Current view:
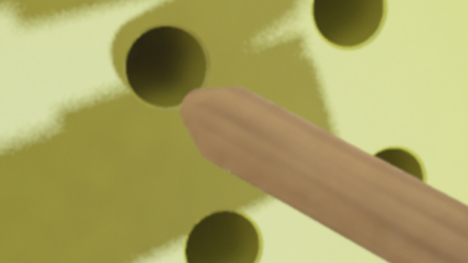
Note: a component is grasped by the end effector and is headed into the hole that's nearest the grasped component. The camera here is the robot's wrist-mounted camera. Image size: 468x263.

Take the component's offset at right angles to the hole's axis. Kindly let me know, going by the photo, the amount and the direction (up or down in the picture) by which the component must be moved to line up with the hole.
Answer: Up, 1 mm
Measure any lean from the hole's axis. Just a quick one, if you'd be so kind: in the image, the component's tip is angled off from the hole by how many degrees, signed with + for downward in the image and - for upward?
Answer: -12°
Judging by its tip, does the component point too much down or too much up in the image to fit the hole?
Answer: up
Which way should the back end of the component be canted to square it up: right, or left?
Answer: It should be canted left.
